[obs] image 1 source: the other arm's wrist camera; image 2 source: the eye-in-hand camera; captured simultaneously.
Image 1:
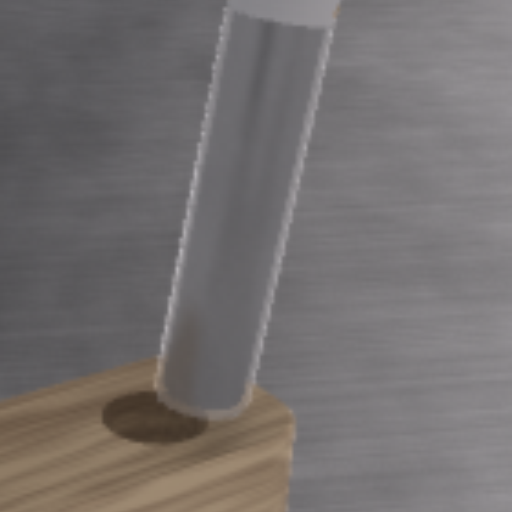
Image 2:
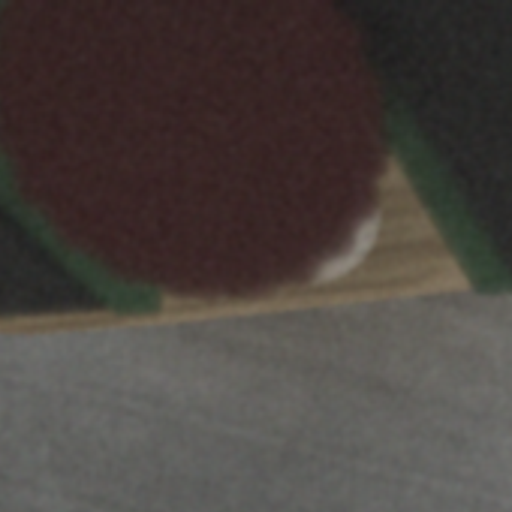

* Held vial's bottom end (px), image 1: x=200, y=400
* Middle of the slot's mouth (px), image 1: x=155, y=417
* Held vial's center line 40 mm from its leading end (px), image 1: x=278, y=24
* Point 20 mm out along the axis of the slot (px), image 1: x=162, y=249
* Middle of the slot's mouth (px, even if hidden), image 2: x=261, y=148
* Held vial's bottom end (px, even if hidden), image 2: x=301, y=207
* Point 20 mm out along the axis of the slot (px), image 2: x=186, y=131
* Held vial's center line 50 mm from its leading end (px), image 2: x=254, y=166
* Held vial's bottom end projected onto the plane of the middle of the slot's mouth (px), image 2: x=312, y=209
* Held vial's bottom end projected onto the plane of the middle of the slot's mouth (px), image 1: x=198, y=428

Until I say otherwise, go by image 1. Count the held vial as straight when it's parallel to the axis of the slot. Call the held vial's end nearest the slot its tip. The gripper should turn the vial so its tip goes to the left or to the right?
So the tip goes to the right.

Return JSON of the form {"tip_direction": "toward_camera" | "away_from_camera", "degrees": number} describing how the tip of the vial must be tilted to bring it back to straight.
{"tip_direction": "away_from_camera", "degrees": 6}

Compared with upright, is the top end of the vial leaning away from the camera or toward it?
away

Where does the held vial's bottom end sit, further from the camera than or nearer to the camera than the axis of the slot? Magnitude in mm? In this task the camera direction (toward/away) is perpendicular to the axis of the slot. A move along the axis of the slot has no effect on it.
Nearer, 2 mm

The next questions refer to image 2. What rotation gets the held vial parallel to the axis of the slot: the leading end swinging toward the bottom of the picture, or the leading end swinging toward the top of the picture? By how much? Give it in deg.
Up, 1°
